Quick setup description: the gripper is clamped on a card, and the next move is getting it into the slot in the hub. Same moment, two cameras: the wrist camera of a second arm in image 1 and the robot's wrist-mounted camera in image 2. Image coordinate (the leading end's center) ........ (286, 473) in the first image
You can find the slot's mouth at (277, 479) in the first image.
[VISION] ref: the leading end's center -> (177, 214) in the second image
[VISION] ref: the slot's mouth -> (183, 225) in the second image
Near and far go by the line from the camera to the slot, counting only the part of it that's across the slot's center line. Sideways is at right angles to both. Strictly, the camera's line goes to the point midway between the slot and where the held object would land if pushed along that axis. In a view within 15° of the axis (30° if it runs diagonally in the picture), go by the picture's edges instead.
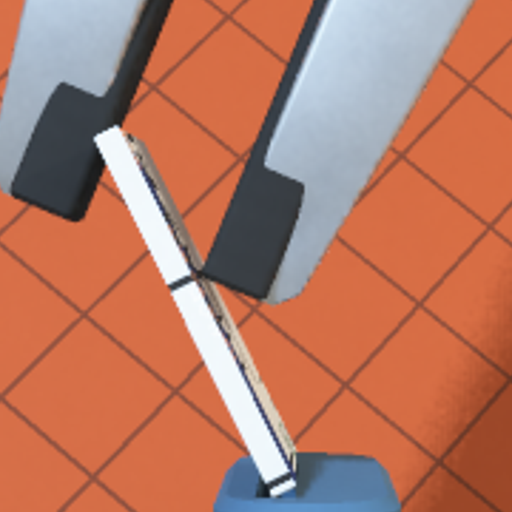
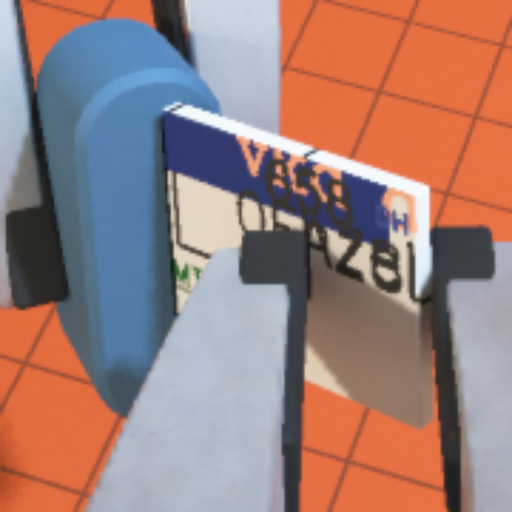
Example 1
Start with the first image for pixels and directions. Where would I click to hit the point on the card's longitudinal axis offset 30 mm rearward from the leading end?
(130, 159)
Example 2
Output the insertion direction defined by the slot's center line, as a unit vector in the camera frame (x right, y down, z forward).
[0.00, 1.00, 0.08]
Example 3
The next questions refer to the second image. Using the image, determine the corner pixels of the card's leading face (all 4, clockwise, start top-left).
(161, 108), (176, 101), (192, 315), (177, 323)
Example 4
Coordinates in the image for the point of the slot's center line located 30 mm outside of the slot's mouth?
(290, 369)
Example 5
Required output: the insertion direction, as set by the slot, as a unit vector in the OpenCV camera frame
[-0.40, -0.33, 0.86]
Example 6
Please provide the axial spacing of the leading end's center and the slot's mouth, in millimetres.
1 mm
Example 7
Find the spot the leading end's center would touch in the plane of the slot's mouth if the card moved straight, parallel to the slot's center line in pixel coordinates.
(175, 212)
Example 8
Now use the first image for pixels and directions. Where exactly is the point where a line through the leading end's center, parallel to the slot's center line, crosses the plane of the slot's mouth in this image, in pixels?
(286, 481)
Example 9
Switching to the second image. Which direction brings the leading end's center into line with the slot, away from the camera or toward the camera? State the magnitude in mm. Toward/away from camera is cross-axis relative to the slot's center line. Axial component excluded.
away, 2 mm
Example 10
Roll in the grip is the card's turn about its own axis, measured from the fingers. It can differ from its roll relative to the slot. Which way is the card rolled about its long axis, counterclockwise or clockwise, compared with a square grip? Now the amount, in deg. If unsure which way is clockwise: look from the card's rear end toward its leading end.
counterclockwise, 1°
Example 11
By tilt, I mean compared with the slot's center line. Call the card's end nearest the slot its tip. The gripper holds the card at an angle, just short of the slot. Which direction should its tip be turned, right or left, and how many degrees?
Right, 23 degrees
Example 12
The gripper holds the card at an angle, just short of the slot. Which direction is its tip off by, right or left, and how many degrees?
Left, 23 degrees
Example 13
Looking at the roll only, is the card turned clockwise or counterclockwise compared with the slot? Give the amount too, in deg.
0°
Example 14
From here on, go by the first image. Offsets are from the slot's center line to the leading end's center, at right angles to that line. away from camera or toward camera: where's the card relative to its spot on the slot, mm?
toward camera, 2 mm
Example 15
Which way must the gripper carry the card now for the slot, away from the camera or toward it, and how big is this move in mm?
Away from the camera, 2 mm.
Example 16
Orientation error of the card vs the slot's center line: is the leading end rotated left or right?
right
